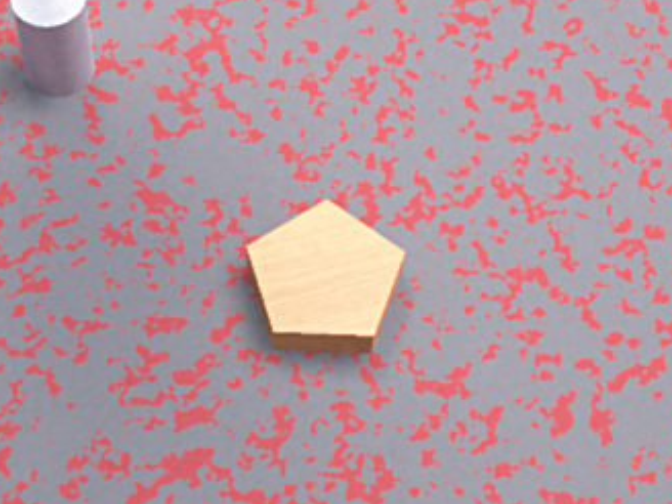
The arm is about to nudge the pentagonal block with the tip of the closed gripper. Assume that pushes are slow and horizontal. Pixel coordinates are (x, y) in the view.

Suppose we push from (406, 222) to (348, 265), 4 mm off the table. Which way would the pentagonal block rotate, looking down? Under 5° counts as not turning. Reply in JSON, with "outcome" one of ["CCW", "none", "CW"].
{"outcome": "none"}
